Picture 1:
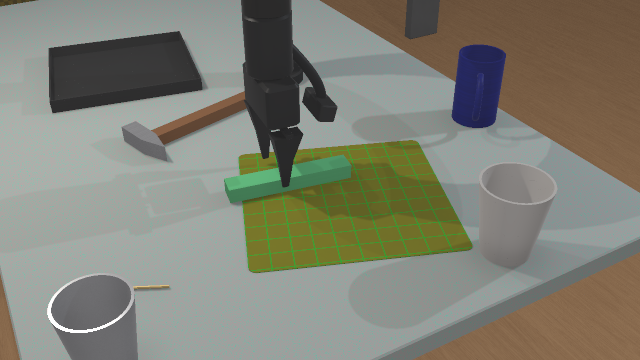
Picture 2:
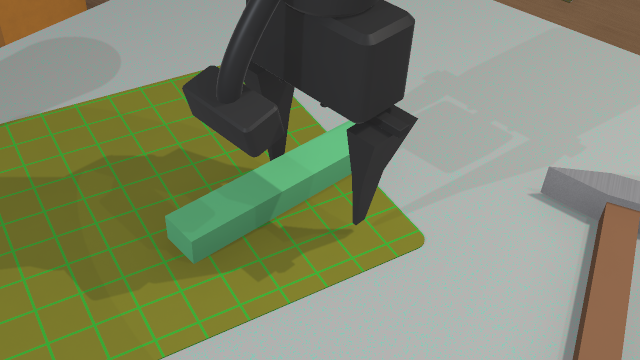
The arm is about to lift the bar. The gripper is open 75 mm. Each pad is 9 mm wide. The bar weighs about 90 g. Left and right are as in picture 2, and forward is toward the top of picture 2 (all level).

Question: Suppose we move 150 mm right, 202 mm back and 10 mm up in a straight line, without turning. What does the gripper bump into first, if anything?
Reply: The bar
